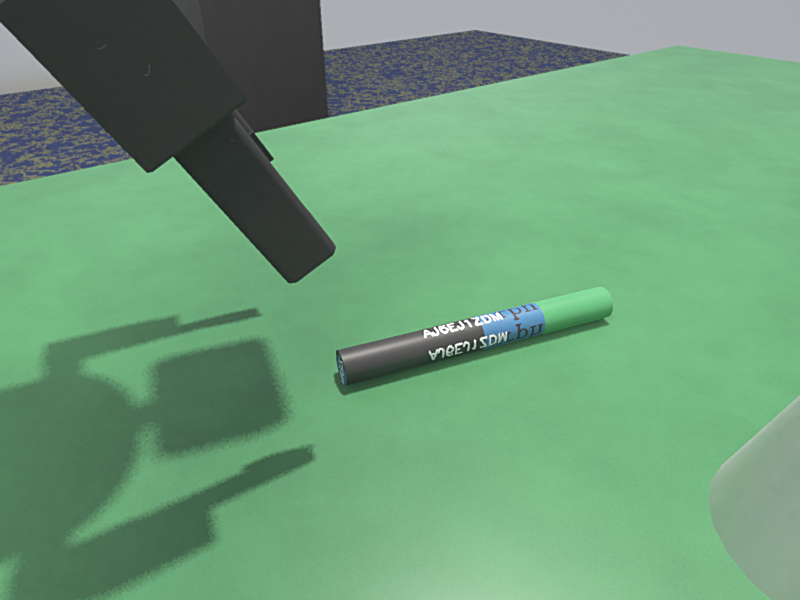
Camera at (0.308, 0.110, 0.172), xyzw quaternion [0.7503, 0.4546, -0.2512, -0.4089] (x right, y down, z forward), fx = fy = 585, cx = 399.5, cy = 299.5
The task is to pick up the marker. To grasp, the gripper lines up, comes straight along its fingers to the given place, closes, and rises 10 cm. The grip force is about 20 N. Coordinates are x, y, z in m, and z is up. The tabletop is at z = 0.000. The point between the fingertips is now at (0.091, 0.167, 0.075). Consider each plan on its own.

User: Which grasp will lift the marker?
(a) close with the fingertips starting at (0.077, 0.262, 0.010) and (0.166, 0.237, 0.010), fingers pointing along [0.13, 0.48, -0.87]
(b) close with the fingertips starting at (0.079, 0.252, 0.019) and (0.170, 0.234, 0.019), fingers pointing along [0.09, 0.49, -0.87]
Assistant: (a)

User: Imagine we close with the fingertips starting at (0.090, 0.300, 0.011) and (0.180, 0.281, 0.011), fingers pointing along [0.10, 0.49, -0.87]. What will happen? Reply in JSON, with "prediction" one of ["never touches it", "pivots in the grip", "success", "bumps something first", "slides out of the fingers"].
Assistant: {"prediction": "success"}

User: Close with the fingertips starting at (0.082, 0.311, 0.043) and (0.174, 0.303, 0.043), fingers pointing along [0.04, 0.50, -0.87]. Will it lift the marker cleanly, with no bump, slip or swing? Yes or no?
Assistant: No

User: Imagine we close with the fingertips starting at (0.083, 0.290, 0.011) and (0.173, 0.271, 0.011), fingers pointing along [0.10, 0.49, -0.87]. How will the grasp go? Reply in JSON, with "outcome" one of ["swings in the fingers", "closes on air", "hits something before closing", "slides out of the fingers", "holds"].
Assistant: {"outcome": "holds"}

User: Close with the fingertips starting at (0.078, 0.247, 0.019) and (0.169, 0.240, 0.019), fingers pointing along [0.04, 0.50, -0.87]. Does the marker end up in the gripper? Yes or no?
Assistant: No

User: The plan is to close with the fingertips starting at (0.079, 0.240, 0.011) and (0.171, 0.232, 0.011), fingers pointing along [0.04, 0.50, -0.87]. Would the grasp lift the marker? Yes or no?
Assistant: Yes

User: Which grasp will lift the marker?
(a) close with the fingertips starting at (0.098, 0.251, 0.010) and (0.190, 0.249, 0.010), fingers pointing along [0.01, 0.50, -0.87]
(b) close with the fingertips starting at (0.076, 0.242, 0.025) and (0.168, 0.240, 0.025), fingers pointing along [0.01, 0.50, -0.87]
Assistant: (a)
